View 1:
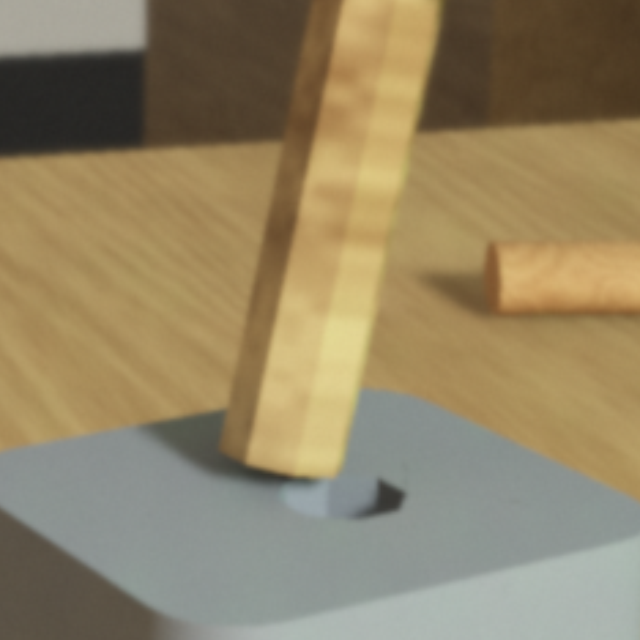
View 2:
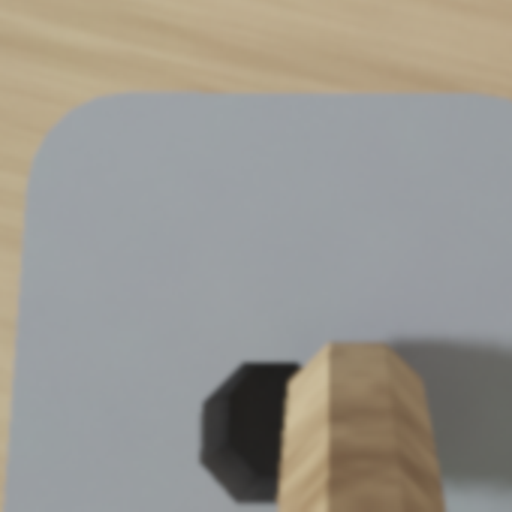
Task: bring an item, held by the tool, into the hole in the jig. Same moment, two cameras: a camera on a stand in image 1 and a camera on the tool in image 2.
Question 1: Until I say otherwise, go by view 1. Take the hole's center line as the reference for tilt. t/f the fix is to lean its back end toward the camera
true
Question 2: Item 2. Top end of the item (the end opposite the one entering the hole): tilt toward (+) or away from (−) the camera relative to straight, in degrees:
-9°
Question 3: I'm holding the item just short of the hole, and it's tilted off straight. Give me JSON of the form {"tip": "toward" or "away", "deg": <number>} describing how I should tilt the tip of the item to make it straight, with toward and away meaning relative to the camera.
{"tip": "away", "deg": 9}
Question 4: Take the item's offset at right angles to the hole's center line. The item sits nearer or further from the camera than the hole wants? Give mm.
Further, 5.3 mm.
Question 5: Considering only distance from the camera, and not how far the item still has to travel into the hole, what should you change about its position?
Move it closer to the camera
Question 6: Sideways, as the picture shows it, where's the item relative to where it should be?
Too far left
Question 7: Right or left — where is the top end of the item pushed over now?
It is pushed over to the right.
